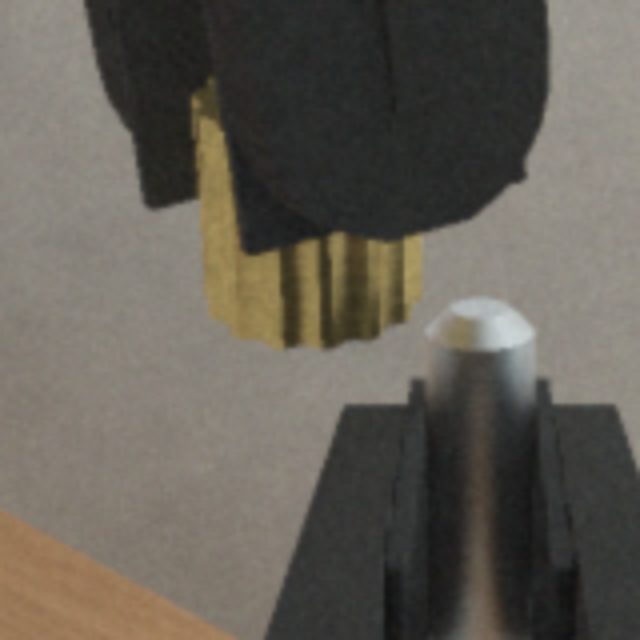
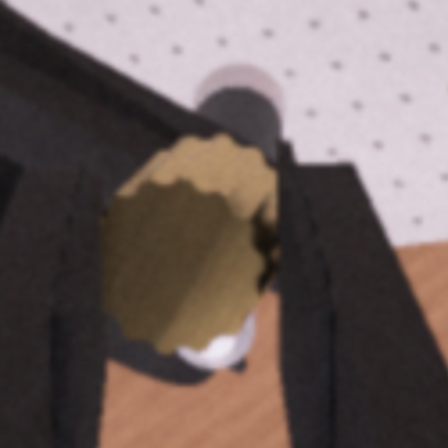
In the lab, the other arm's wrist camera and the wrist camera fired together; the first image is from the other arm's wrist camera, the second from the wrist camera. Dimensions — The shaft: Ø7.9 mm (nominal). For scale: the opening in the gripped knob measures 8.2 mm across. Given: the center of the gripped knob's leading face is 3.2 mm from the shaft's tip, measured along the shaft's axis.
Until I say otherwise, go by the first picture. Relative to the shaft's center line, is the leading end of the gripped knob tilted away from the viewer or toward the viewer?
Away
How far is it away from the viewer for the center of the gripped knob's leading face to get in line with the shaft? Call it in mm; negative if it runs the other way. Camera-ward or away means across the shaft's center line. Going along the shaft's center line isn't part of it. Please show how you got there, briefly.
The first picture: leading end at (313, 295), shaft at (479, 308)
The second picture: leading end at (213, 216), shaft at (211, 337)
Let g be the gap along the axis, d the offset away from the first picture's camera, and s the offset to the right in the first picture
s ≈ -11.7 mm
In the first picture it looks 0.9 mm out along the axis: 0.94 g + 0.33 d + 0.01 s = 0.9
In the second picture it looks -1.1 mm across the axis (right is positive): 0.93 d - 0.36 s = -1.1
Solving: g = 3.1 mm, d = -5.7 mm
Final answer: +5.7
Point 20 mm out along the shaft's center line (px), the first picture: (479, 36)
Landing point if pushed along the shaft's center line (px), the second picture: (215, 203)
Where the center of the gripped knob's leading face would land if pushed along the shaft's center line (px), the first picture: (314, 338)
